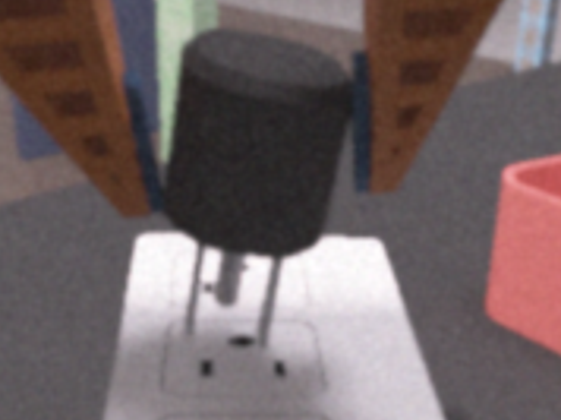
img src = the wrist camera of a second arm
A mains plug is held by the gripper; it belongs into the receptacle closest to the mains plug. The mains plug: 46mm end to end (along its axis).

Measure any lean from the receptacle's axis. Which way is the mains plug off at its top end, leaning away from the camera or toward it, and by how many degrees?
Toward the camera, 6°

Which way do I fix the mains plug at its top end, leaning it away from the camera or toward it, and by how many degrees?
Away from the camera, 6°

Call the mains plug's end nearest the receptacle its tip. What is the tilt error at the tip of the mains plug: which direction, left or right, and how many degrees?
Left, 9°

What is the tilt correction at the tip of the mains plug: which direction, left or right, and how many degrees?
Right, 9°

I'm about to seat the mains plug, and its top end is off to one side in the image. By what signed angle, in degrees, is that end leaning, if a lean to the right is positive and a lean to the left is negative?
9°

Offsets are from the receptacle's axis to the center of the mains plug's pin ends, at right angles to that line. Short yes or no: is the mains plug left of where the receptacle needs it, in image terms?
Yes

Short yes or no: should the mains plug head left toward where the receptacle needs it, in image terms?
No

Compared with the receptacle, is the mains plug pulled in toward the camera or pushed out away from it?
Pushed out

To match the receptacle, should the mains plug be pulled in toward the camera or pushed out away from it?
Pulled in

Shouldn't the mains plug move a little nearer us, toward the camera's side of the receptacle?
Yes
